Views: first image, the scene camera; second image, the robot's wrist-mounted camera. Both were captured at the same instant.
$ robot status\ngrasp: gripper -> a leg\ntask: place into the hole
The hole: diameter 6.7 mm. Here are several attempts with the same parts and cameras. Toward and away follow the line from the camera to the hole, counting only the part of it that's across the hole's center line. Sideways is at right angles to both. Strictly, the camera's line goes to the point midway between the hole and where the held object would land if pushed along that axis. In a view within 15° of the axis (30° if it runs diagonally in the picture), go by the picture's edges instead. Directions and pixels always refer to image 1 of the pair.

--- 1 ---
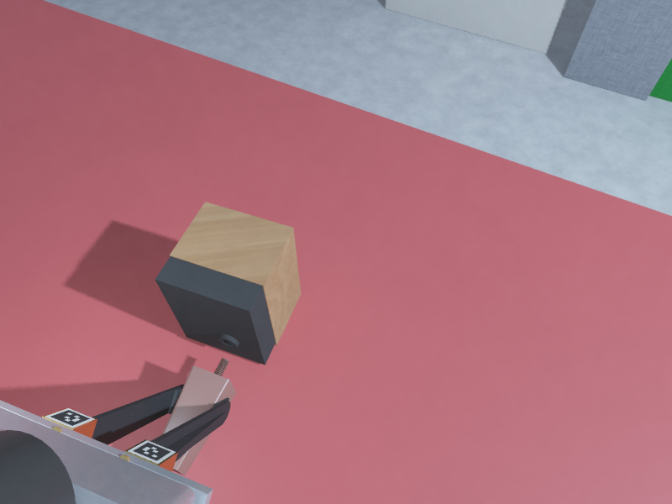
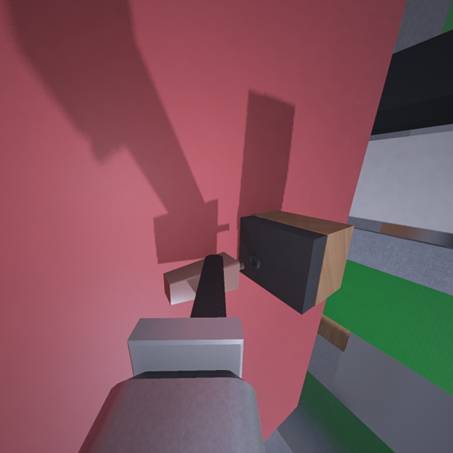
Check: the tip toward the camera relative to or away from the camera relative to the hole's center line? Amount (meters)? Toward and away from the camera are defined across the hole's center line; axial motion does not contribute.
away, 0.0023 m

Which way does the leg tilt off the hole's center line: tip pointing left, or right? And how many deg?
right, 1 deg
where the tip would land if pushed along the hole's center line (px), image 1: (232, 346)
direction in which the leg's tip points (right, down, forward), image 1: [0.36, -0.78, 0.51]

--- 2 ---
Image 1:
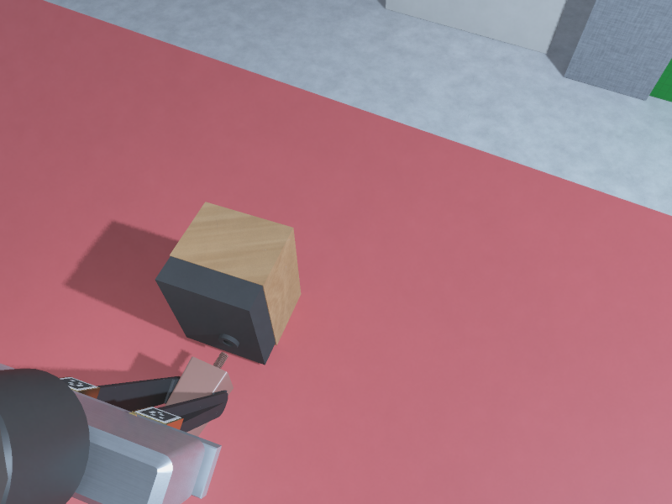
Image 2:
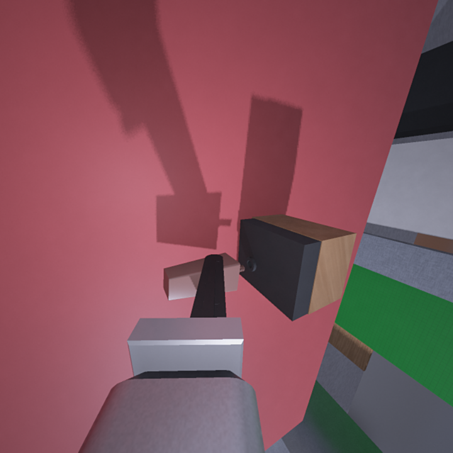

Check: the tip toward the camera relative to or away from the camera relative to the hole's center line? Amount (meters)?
toward, 0.0012 m

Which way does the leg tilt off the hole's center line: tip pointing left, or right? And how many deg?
right, 5 deg
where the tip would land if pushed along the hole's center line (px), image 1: (230, 344)
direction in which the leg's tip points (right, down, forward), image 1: [0.41, -0.72, 0.56]

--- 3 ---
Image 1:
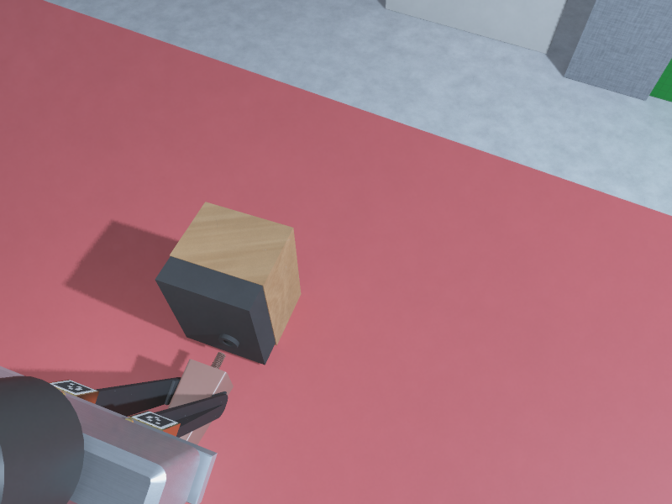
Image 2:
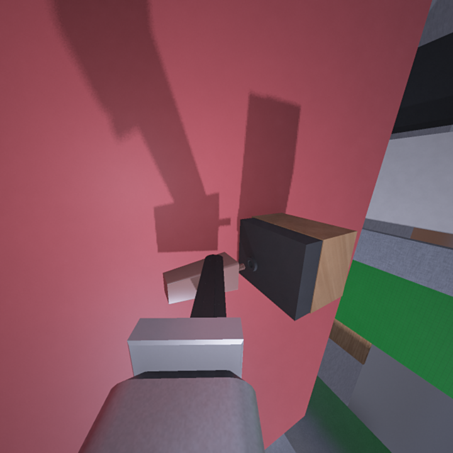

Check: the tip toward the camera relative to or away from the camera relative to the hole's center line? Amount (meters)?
0.0000 m

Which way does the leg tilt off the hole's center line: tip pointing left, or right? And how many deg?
0 deg
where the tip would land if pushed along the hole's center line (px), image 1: (227, 343)
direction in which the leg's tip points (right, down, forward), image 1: [0.34, -0.77, 0.54]

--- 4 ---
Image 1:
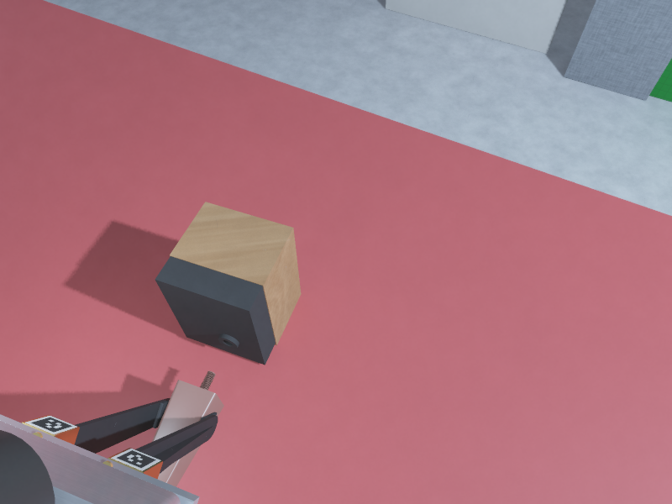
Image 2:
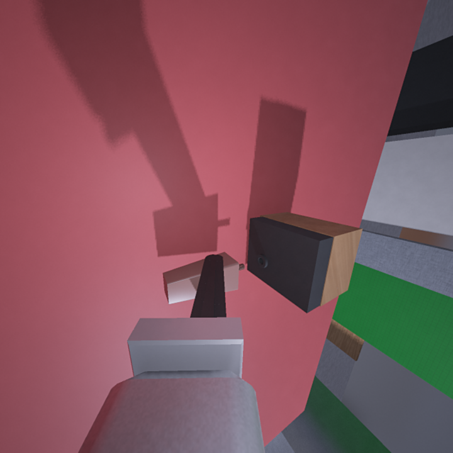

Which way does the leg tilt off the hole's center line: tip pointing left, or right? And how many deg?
left, 1 deg
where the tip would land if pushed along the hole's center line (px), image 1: (227, 343)
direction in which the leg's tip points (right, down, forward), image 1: [0.34, -0.79, 0.51]

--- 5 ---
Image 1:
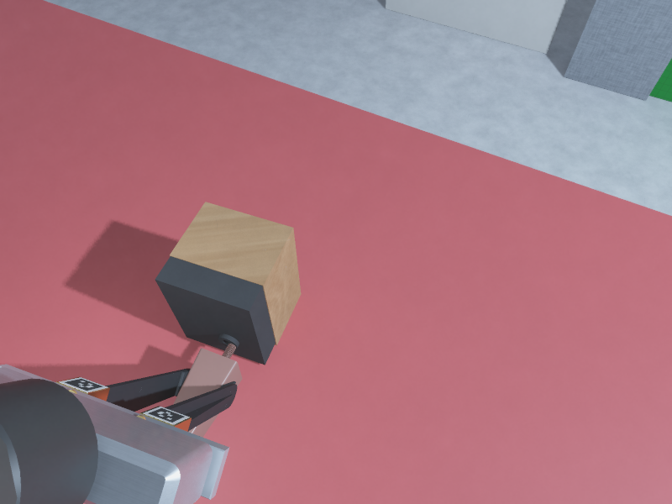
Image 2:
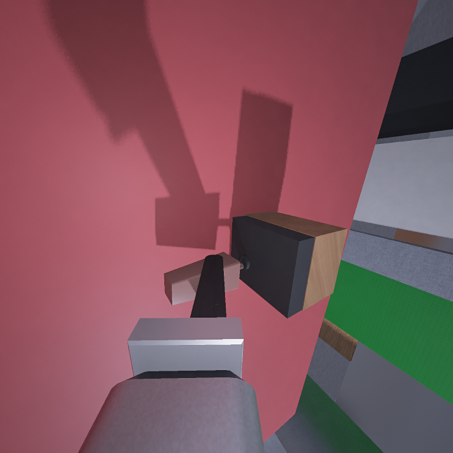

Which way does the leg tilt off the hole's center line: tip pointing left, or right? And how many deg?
right, 3 deg
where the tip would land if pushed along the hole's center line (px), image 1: (232, 345)
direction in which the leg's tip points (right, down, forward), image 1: [0.37, -0.72, 0.58]

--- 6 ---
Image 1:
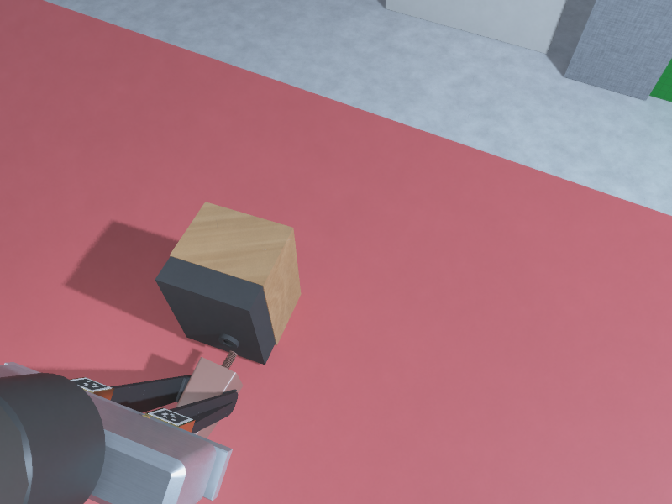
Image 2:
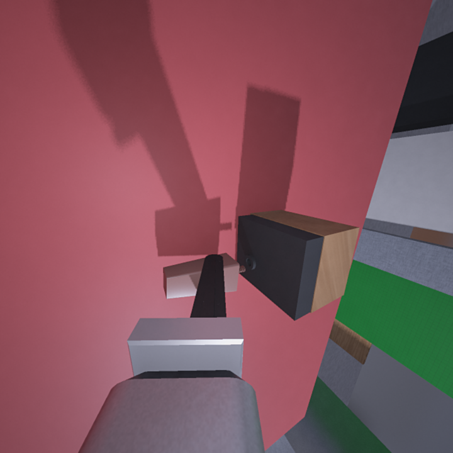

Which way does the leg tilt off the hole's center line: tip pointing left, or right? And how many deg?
right, 3 deg
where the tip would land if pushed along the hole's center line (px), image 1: (236, 347)
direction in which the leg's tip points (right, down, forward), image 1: [0.42, -0.77, 0.48]
